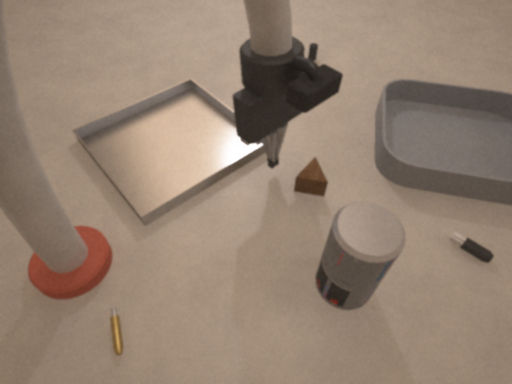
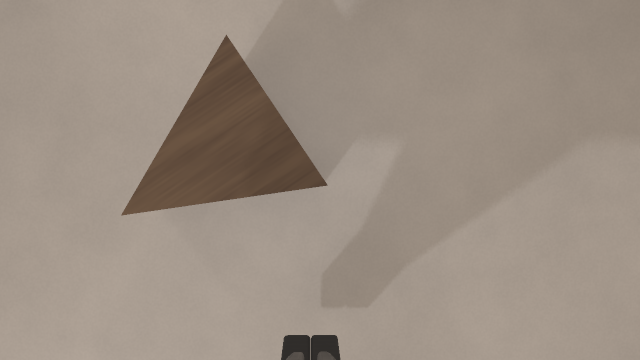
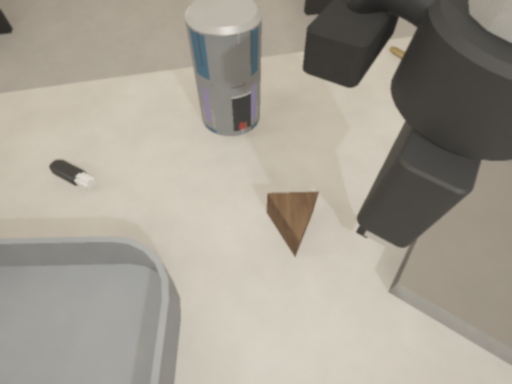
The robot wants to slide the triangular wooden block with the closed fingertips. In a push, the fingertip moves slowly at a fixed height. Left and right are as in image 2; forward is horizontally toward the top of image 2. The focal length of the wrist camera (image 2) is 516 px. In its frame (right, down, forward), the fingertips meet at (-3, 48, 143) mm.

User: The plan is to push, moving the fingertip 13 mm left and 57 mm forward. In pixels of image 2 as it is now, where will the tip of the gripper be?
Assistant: (262, 146)

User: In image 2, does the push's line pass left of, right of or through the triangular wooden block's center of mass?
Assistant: Right of it

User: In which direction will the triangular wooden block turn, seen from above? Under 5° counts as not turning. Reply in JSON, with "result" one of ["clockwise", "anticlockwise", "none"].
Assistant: {"result": "anticlockwise"}
